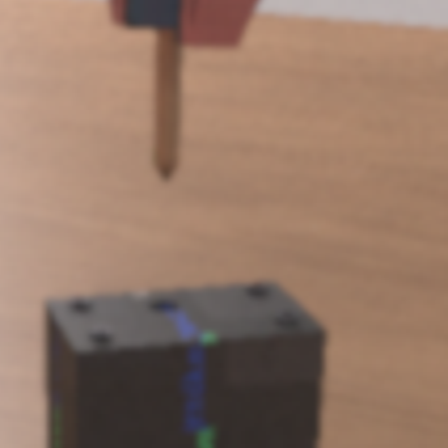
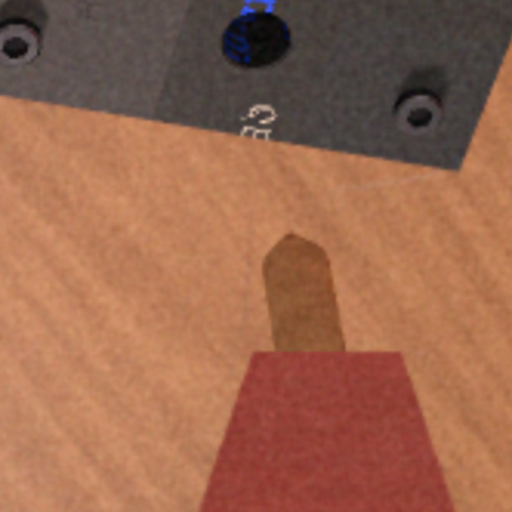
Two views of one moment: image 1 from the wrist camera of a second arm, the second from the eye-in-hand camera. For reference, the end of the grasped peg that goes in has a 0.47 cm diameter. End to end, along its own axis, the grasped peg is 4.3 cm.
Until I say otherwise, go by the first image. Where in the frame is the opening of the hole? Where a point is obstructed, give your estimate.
[163, 306]

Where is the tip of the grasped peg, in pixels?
[166, 180]

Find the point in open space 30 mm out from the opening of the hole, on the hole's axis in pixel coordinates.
[167, 141]

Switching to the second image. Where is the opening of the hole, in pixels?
[257, 41]

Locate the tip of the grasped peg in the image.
[290, 238]

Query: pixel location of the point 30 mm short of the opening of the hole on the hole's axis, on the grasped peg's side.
[301, 307]

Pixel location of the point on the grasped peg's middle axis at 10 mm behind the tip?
[308, 342]

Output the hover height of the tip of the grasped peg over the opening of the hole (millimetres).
23.1

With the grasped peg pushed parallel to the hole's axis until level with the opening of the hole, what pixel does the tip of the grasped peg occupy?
[257, 42]

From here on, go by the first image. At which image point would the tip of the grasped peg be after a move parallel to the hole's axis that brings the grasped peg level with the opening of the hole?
[163, 306]

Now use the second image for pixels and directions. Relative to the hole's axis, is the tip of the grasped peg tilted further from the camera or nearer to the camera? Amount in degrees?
0°
